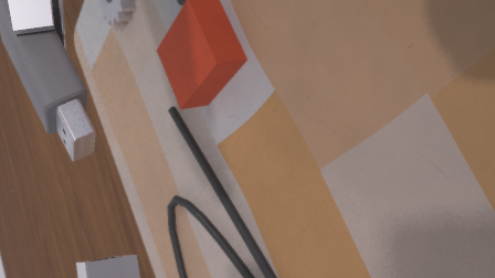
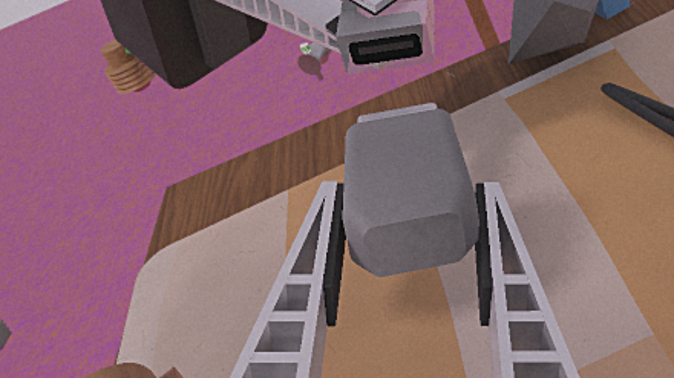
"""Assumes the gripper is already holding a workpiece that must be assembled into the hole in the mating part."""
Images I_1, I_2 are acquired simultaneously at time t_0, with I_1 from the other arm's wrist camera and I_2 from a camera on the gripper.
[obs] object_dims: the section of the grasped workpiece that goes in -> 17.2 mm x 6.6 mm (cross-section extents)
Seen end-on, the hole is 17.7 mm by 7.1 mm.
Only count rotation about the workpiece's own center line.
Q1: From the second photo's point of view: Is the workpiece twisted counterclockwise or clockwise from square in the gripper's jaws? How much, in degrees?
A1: Counterclockwise, 9 degrees

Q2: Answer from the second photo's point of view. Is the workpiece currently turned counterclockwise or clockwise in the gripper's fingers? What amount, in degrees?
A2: Counterclockwise, 9 degrees
